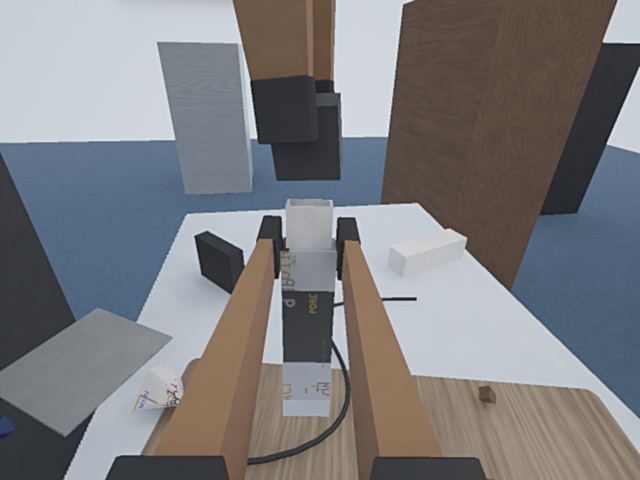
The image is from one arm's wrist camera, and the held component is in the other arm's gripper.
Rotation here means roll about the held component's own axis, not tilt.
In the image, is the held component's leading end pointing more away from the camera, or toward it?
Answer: Away
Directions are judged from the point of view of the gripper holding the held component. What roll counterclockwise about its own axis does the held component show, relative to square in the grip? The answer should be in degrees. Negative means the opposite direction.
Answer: +8
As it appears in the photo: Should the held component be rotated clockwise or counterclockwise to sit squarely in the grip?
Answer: Clockwise
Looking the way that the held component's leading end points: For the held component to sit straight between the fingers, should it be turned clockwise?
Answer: Yes
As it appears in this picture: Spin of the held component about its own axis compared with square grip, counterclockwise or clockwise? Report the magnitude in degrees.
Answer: 8 deg counterclockwise
